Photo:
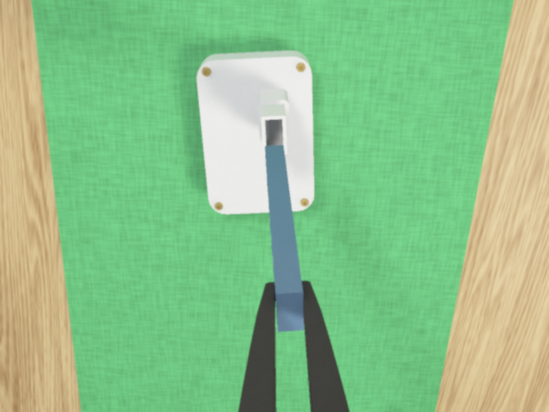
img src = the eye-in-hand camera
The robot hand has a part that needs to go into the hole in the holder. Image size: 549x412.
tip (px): [274, 161]
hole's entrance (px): [274, 135]
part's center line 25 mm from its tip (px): [278, 194]
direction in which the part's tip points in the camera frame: [-0.05, -0.56, 0.83]
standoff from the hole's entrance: 31 mm
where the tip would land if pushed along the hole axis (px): [274, 138]
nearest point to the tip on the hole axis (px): [274, 158]
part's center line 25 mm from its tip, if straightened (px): [275, 184]

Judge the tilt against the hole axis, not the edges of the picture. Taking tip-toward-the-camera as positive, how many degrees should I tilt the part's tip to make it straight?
-10 degrees

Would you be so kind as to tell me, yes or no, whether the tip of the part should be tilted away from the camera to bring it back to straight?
Yes

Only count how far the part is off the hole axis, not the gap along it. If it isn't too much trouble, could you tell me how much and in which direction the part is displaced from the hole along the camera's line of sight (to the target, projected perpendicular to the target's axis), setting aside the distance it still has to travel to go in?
1 mm away from the camera

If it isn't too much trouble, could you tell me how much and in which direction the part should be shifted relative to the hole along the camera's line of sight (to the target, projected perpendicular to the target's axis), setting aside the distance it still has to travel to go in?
1 mm toward the camera

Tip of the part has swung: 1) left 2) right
1

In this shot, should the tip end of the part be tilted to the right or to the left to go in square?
It should be tilted to the right.
